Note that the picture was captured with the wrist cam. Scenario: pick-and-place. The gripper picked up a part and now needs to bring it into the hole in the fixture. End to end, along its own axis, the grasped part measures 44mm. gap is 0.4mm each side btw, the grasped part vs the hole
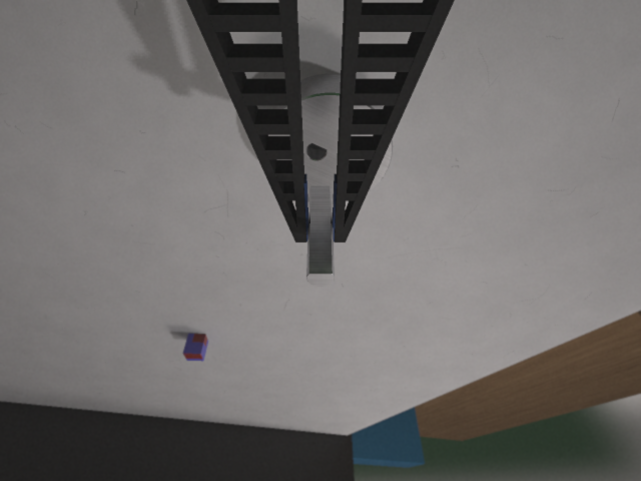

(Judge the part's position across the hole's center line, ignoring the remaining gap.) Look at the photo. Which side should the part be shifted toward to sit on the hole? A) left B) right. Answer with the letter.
A

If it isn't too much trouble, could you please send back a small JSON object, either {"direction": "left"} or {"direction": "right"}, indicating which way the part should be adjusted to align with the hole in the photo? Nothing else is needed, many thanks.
{"direction": "left"}

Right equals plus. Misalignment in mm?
1.9 mm

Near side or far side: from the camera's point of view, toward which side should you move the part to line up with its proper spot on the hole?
Far side

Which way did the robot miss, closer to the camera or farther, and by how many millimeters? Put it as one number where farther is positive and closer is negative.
-4.4 mm

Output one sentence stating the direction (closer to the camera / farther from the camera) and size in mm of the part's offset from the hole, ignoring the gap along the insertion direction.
The part is 4.4 mm closer to the camera.

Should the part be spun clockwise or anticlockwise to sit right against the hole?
clockwise
